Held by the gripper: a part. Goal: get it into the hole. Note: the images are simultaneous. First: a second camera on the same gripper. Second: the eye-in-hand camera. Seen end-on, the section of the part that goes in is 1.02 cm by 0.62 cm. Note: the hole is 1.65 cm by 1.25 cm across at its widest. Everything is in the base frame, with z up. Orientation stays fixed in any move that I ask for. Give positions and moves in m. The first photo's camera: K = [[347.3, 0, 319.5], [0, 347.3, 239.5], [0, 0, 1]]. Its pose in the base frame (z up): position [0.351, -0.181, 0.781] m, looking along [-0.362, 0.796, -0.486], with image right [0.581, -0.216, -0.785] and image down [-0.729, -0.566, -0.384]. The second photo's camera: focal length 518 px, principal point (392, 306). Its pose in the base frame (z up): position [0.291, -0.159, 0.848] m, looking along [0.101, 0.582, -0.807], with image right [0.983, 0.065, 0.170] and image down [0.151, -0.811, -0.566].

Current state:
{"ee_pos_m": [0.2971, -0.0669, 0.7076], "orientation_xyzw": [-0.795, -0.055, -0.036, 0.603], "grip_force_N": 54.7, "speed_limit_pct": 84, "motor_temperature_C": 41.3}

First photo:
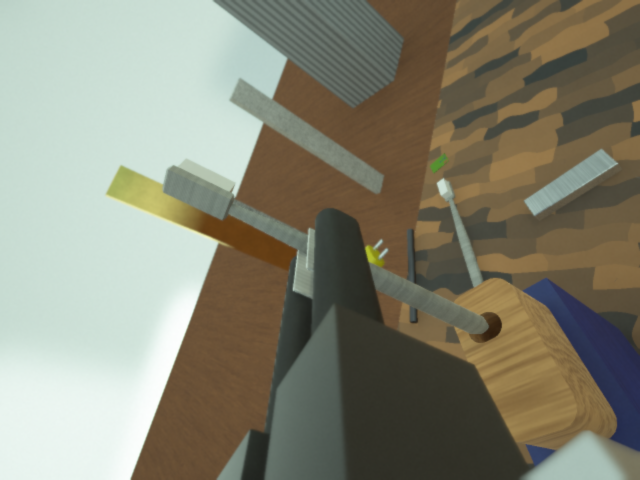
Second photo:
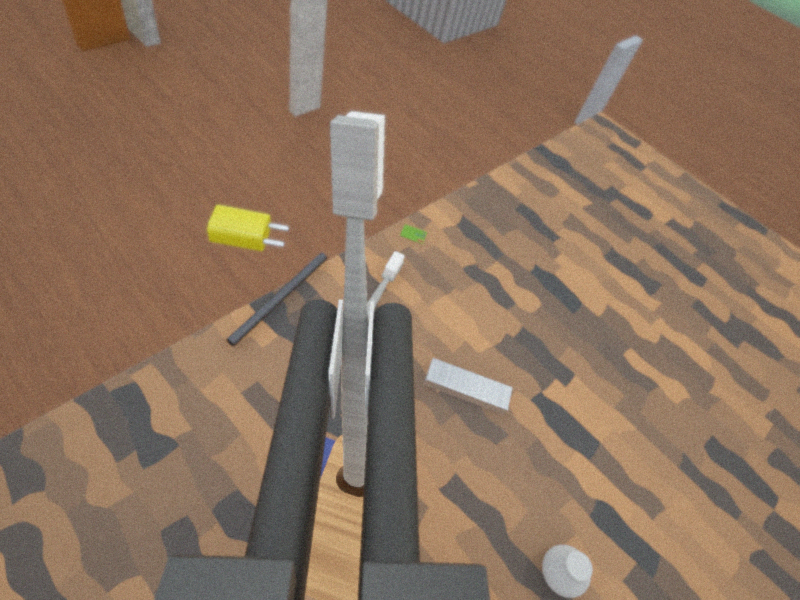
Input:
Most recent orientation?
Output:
[-0.795, -0.055, -0.036, 0.603]

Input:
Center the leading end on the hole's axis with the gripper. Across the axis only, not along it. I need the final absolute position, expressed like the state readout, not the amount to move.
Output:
[0.2970, -0.0651, 0.7076]
